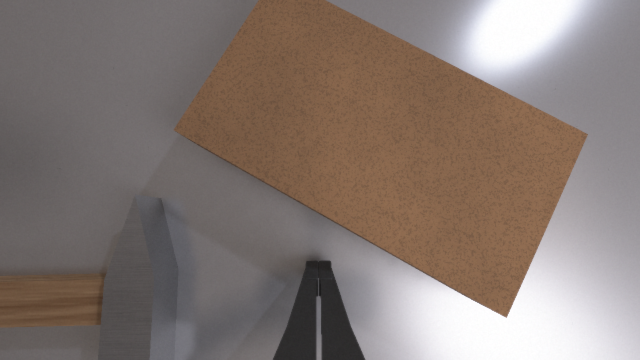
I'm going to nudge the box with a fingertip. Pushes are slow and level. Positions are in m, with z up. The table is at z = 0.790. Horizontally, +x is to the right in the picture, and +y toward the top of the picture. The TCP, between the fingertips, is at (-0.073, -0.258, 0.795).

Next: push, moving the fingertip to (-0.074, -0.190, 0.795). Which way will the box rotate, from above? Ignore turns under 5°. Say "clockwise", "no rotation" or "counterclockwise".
clockwise

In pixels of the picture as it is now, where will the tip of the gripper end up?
(318, 165)

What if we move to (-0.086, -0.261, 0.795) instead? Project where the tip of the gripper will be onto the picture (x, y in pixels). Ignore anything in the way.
(299, 273)

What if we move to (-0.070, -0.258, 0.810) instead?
(323, 273)

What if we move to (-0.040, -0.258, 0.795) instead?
(369, 269)

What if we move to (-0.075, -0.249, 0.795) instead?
(316, 254)
